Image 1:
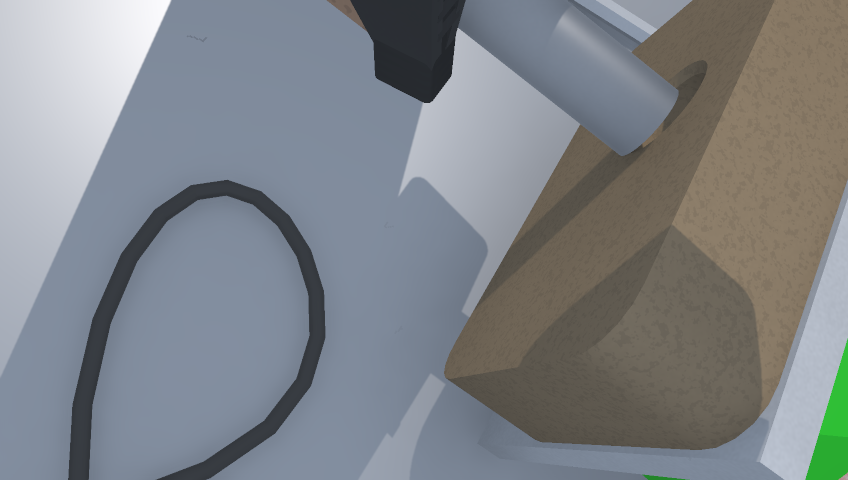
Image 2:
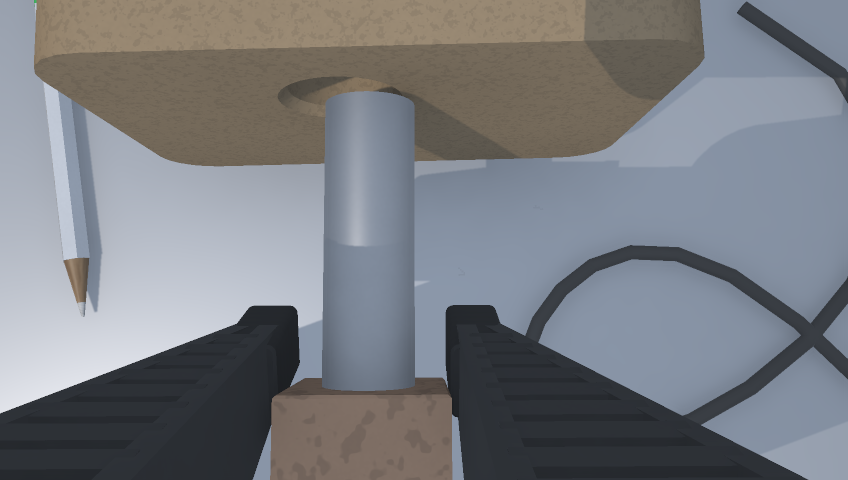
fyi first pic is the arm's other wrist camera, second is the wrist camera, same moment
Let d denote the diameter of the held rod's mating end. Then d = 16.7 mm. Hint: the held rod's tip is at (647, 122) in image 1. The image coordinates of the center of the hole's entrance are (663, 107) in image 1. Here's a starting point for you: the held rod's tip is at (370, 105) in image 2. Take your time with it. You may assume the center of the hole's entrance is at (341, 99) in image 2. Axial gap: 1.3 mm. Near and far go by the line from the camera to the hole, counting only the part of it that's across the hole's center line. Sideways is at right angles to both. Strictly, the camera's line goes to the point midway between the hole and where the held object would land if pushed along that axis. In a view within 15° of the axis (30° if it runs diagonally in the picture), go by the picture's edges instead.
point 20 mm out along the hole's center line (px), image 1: (587, 47)
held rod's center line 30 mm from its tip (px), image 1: (532, 30)
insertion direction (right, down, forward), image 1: [0.81, 0.58, 0.12]
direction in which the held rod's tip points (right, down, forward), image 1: [0.80, 0.59, 0.10]
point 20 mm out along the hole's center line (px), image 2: (342, 203)
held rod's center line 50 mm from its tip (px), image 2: (368, 374)
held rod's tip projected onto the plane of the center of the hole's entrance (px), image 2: (370, 98)
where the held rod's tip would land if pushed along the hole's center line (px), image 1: (652, 126)
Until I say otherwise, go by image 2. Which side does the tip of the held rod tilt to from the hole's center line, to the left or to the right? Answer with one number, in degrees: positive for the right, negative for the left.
1
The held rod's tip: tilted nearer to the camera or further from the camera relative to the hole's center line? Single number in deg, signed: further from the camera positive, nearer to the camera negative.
-1
